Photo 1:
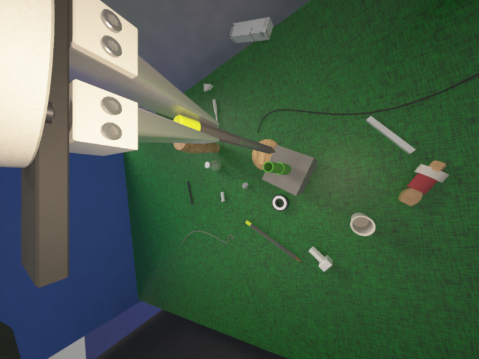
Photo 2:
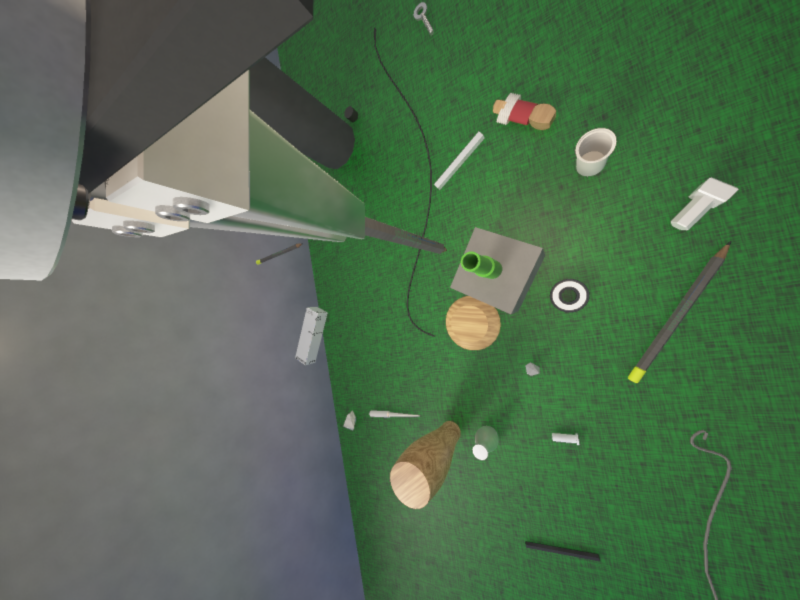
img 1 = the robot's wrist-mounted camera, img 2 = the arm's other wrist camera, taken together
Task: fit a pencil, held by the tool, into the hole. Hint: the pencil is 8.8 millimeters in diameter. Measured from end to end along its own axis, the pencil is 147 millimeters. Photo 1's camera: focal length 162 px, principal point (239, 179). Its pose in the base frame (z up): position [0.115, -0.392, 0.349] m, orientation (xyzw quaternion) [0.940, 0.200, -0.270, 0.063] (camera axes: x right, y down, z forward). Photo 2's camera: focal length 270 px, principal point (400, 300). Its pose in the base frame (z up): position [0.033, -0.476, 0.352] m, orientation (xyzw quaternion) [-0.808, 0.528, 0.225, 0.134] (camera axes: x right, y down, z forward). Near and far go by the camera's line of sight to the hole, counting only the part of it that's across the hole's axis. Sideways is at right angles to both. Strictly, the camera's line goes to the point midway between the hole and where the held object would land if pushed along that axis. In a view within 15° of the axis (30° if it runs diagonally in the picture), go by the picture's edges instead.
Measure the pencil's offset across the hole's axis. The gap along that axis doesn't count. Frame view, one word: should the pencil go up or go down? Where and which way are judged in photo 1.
down
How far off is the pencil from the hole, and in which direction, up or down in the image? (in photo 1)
21.3 mm up
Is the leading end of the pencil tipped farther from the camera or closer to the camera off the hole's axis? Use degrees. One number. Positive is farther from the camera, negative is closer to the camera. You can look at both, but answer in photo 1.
-2
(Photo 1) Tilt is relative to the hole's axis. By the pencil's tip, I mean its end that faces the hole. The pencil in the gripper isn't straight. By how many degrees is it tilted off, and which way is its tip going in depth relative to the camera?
2°, tip toward the camera
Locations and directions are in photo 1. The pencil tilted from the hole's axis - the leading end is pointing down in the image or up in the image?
Up
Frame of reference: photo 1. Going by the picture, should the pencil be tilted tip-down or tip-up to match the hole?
tip-down
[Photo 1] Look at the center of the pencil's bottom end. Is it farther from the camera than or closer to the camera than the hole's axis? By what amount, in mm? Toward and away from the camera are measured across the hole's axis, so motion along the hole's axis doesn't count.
Closer, 4.2 mm
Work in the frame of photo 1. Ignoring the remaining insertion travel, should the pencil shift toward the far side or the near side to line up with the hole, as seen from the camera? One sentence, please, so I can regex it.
It should shift toward the far side.
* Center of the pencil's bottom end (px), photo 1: (275, 152)
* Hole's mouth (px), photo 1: (268, 166)
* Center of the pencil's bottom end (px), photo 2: (446, 250)
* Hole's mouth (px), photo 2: (470, 261)
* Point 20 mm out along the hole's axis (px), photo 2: (462, 258)
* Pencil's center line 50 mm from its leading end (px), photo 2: (420, 242)
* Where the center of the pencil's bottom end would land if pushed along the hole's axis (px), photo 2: (446, 250)
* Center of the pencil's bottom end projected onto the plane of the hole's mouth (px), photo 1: (275, 152)
